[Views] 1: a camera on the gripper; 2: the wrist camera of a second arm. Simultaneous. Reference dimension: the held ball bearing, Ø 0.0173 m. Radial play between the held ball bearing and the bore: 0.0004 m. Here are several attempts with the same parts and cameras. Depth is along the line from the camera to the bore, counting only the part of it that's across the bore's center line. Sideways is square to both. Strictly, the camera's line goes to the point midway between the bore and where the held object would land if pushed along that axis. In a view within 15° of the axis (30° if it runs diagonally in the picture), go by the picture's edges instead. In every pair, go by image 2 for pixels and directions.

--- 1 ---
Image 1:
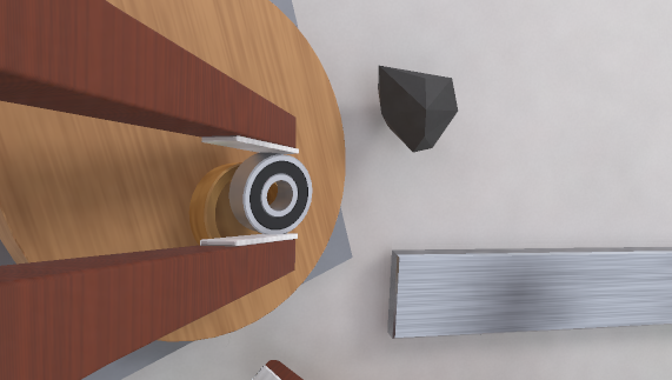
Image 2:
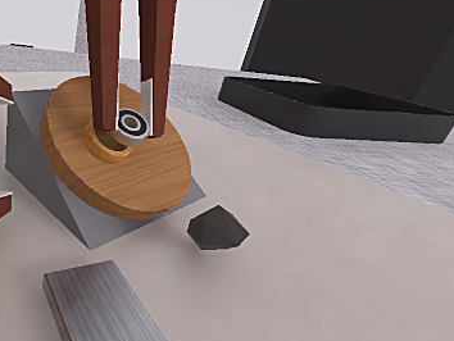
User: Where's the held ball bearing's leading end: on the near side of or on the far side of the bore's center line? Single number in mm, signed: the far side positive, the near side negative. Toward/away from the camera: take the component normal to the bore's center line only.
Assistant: 3

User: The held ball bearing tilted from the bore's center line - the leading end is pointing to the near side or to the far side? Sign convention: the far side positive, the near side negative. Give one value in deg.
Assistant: 6

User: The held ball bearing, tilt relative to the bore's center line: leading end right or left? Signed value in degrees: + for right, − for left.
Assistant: 7
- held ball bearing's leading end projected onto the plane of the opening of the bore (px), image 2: [120, 136]

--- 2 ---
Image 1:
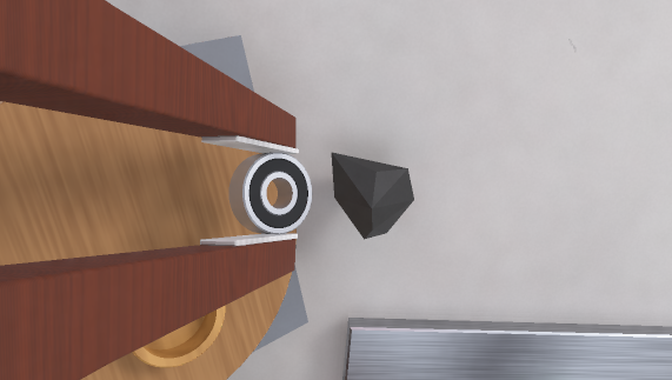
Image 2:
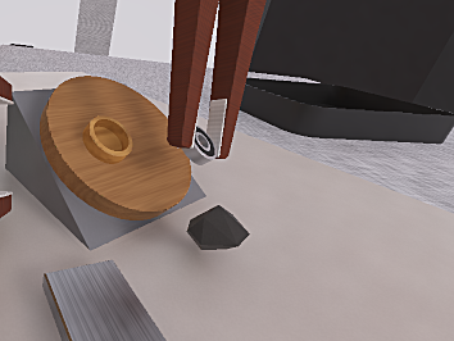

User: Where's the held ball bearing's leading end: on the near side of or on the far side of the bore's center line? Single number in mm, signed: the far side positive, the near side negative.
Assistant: 16

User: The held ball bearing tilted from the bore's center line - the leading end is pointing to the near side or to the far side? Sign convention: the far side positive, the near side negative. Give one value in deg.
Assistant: -4

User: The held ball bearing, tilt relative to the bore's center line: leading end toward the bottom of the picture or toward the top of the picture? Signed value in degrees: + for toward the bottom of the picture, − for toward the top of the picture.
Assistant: -8
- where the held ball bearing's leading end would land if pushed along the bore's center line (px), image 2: [171, 163]

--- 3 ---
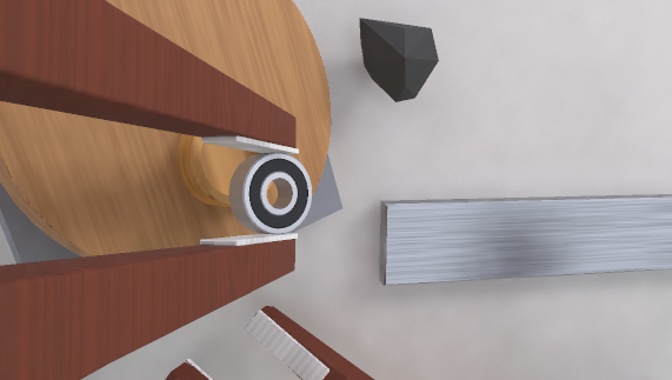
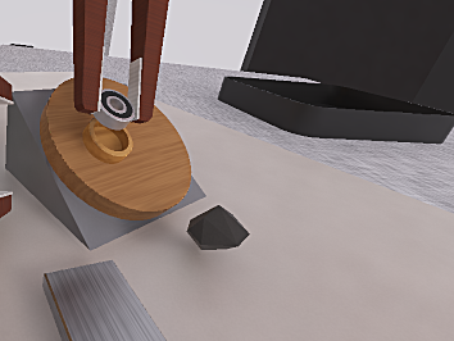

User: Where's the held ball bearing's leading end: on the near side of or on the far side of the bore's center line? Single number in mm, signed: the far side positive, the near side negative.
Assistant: -5

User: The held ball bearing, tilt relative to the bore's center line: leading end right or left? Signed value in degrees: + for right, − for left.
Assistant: 1
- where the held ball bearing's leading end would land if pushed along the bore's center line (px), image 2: [95, 131]

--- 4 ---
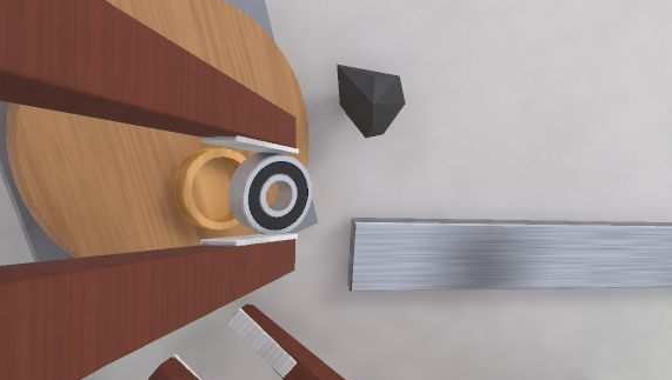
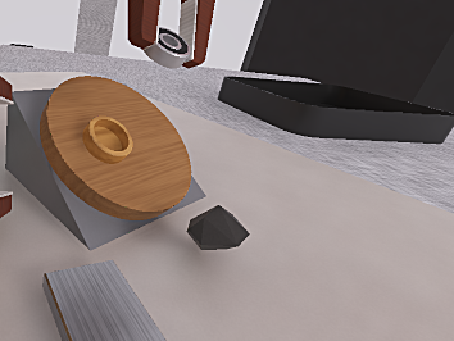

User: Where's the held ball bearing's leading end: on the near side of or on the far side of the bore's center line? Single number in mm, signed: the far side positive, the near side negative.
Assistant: 9

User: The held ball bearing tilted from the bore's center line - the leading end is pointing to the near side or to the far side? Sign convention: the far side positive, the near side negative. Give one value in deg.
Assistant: 3

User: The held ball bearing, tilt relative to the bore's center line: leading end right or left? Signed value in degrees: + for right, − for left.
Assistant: 4
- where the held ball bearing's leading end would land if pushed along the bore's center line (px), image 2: [109, 117]
